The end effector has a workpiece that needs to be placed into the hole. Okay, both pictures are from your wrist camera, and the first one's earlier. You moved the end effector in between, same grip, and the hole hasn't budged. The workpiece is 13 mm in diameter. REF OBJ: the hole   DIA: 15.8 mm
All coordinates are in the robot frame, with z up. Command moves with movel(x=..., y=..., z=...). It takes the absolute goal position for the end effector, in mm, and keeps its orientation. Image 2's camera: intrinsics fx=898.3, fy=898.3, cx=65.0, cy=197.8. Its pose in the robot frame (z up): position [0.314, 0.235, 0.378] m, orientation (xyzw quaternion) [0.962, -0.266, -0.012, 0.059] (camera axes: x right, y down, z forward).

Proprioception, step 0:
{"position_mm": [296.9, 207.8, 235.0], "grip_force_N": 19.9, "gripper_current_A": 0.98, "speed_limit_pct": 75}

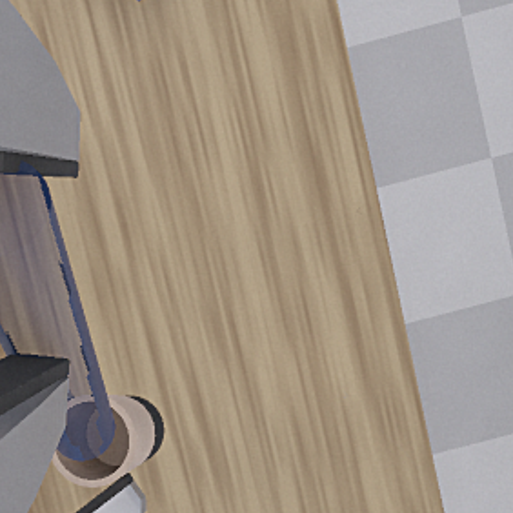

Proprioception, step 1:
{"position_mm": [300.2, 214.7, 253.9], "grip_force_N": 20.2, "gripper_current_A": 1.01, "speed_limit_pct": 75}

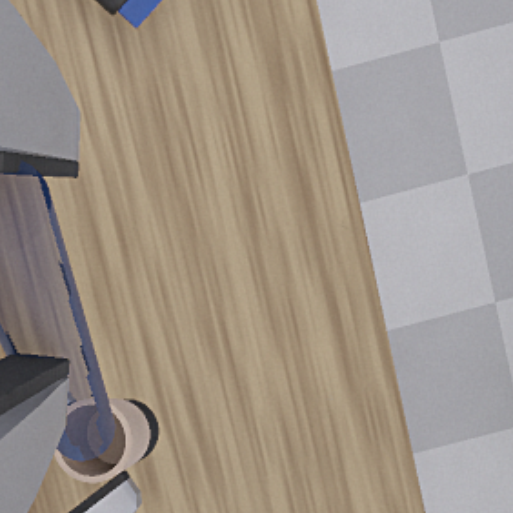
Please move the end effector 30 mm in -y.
movel(x=300.2, y=184.7, z=253.9)
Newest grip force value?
20.2 N
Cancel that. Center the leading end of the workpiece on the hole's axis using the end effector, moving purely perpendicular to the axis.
movel(x=296.0, y=213.3, z=254.5)
